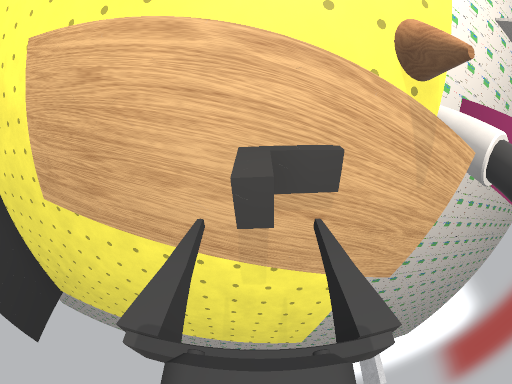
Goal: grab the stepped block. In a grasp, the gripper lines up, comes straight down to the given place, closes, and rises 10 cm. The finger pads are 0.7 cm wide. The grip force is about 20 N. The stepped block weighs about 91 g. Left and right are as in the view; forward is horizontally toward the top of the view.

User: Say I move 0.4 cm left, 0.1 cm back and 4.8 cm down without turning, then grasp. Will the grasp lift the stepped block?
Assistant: Yes.

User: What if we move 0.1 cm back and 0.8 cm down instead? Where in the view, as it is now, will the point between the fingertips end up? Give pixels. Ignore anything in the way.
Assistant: (259, 216)

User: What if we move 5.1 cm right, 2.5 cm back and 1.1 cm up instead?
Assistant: (335, 260)
